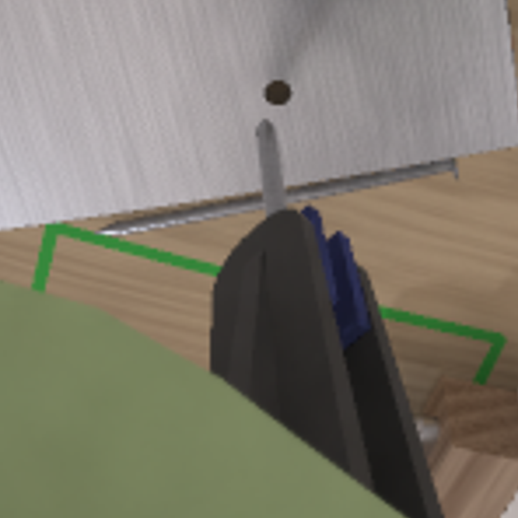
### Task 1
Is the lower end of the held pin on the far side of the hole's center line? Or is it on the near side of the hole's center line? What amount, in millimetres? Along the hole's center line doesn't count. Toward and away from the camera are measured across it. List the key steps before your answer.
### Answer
Tip at [264, 119], hole at [277, 93]
Gap along the axis ≈ 6.2 mm
Pushed straight in, it lands at [265, 103]
Its miss has a component of 11.1 px to the far side
Scale that way ≈ 5.17 px/mm
Offset = 11.1 / 5.17 = 2.1 mm
=> 2.1 mm to the far side

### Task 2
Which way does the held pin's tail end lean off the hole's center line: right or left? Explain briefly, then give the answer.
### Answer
Tip at [264, 119]
30 mm back along its center line: [274, 198]
If it were straight, that would be at [258, 211]
The difference has a component of 15.8 px right
At about 6.88 px/mm, that's 15.8 / 6.88 = 2.3 mm
Its tail end leans asin(2.3 / 30) = 4° that way, so its tip points left
=> right

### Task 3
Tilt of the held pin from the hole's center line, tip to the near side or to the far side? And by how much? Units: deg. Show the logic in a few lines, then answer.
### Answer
Tip at [264, 119]
30 mm back along its center line: [274, 198]
If it were straight, that would be at [258, 211]
The difference has a component of 13.2 px to the near side
At about 5.87 px/mm, that's 13.2 / 5.87 = 2.2 mm
Its tail end leans asin(2.2 / 30) = 4° that way, so its tip points to the far side
=> 4° to the far side
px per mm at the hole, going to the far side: 5.2
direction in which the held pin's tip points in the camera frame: [0.01, -0.31, 0.95]
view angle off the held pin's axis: 23°
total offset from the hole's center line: 3.0 mm
